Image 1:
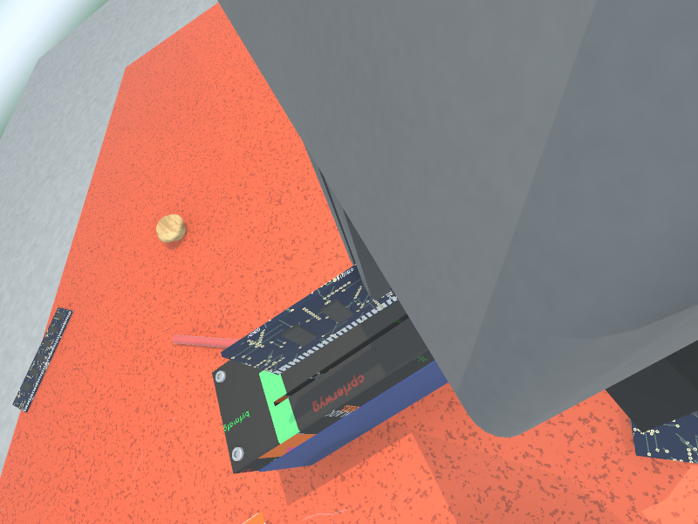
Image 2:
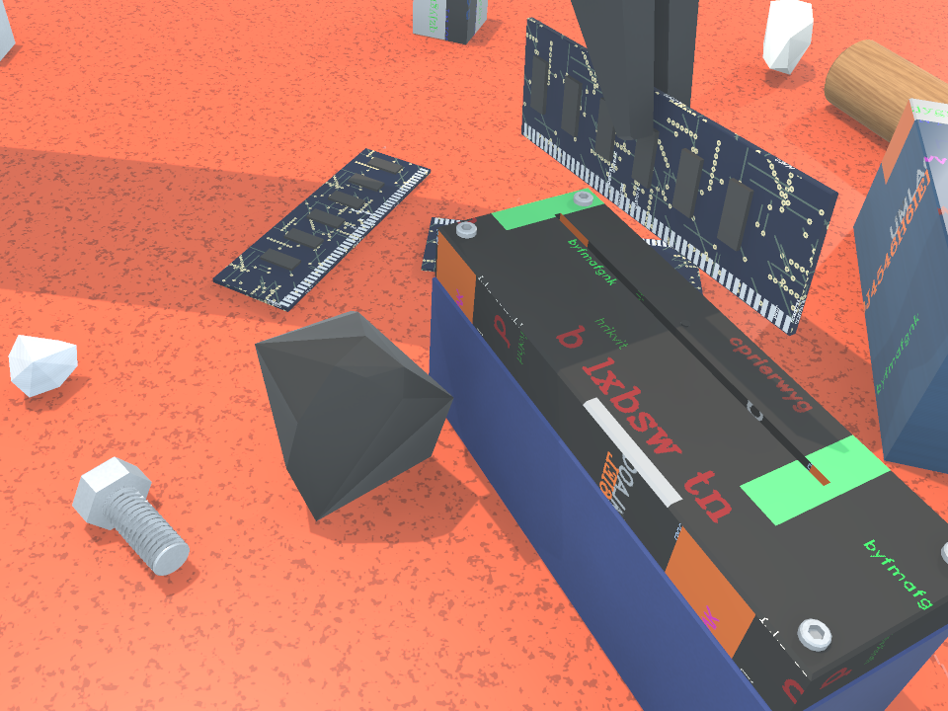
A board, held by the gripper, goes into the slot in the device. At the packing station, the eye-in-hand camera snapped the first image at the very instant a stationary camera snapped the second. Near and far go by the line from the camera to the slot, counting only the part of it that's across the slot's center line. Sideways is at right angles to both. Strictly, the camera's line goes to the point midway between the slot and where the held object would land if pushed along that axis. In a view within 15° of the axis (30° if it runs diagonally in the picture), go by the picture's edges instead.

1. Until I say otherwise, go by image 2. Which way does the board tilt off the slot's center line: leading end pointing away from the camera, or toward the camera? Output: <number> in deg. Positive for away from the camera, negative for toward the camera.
-4
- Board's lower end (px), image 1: (393, 300)
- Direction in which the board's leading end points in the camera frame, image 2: [-0.01, 0.77, 0.63]
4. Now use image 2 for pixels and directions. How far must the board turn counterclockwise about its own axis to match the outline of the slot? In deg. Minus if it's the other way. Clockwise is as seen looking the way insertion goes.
0
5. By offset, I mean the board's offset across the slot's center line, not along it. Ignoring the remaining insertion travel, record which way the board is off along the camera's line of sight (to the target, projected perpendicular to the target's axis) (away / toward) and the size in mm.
Away, 13.5 mm
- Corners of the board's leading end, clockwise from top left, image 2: (526, 138), (531, 137), (785, 327), (779, 329)
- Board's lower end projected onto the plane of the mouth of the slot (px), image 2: (622, 279)
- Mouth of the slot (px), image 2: (672, 328)
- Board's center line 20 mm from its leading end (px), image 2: (648, 136)
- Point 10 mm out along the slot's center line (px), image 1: (357, 335)
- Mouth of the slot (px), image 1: (369, 341)
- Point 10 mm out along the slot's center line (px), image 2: (681, 294)
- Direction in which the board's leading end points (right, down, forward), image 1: [0.39, 0.42, 0.82]
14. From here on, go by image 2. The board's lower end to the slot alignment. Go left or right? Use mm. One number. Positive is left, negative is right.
-13.9
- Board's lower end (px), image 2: (636, 218)
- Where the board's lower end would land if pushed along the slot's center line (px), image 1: (410, 313)
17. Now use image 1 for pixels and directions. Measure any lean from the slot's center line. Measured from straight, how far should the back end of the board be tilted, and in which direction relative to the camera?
2°, away from the camera
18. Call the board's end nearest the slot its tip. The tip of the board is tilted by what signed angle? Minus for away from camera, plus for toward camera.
-2°
